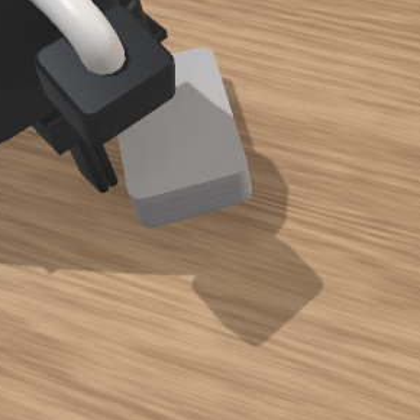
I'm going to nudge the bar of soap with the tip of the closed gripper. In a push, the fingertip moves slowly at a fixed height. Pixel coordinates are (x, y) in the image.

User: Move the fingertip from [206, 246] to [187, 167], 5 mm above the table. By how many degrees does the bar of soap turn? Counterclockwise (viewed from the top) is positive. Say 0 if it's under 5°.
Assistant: 0
